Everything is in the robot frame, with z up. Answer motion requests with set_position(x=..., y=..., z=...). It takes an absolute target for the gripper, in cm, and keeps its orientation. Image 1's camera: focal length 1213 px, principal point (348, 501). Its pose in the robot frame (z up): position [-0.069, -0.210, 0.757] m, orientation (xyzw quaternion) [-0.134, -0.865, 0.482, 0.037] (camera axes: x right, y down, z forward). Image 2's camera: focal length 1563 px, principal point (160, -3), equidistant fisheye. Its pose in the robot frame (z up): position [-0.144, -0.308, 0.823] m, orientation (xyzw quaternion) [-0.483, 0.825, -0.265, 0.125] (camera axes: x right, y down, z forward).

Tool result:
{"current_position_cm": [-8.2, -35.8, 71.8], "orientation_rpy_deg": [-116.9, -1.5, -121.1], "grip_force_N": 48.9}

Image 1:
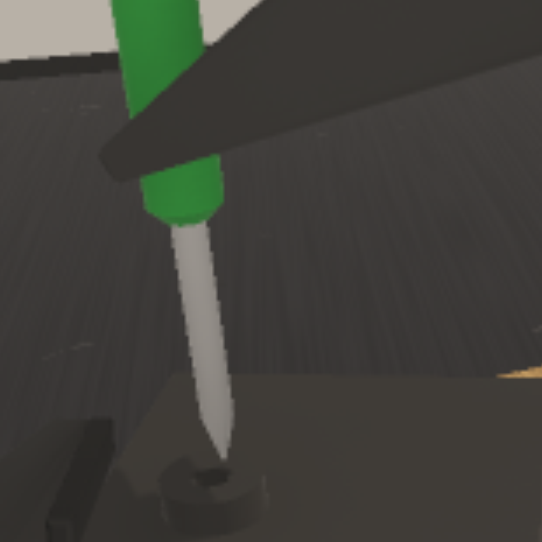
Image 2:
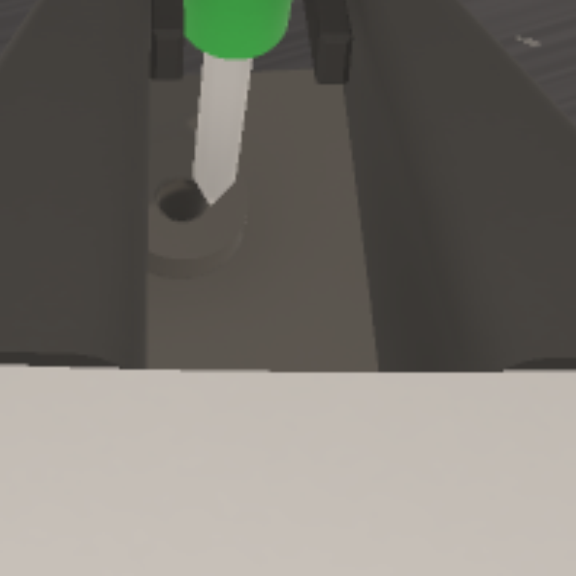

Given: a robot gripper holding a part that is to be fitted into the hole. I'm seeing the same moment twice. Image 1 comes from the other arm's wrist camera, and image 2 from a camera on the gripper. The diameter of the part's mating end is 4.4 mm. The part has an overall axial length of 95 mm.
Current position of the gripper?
[-8.2, -35.8, 71.8]

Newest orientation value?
[-116.9, -1.5, -121.1]

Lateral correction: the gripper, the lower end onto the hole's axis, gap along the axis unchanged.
set_position(x=-8.0, y=-35.6, z=71.8)

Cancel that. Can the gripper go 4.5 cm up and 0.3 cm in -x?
set_position(x=-8.5, y=-35.8, z=76.3)
